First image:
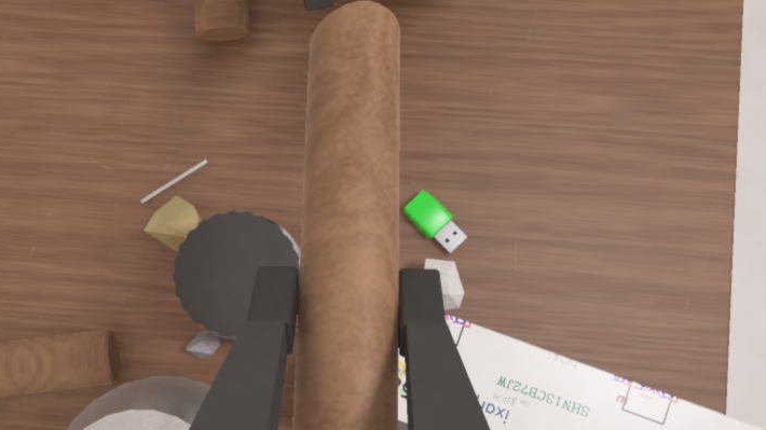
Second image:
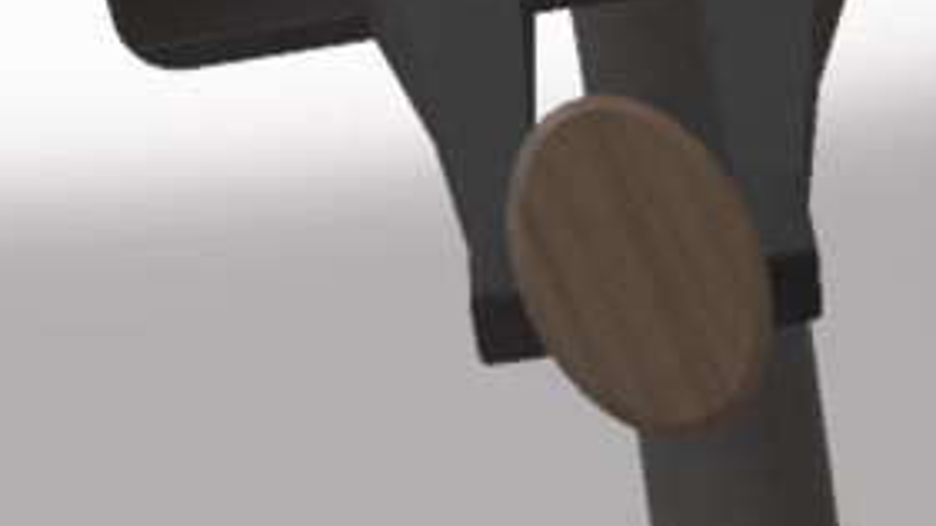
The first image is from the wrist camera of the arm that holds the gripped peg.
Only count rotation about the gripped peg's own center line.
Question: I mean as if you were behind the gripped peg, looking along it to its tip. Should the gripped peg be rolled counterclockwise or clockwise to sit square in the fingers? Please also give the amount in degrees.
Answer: 17 degrees counterclockwise
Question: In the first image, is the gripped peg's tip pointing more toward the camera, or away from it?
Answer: Away
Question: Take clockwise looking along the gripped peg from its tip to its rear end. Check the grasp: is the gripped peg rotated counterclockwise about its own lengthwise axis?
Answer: Yes
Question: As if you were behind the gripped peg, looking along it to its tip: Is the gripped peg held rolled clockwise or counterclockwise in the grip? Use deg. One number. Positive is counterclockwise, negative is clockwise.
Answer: -17
